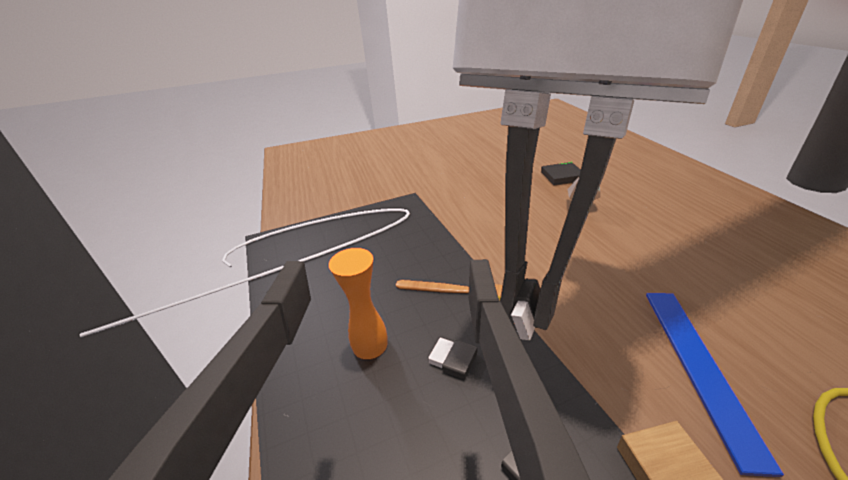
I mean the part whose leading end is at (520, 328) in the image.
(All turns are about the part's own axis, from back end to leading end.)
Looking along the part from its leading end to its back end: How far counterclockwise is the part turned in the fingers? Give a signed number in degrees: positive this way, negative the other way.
18
